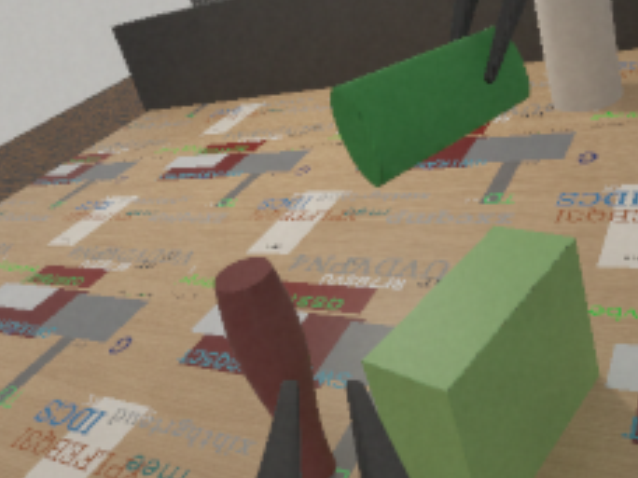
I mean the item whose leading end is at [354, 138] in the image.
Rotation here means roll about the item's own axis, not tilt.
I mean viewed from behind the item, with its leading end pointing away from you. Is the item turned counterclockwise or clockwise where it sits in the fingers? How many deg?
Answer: Clockwise, 19°

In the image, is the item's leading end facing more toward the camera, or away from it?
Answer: Toward

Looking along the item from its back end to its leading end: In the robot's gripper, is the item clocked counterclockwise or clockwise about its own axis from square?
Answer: Clockwise
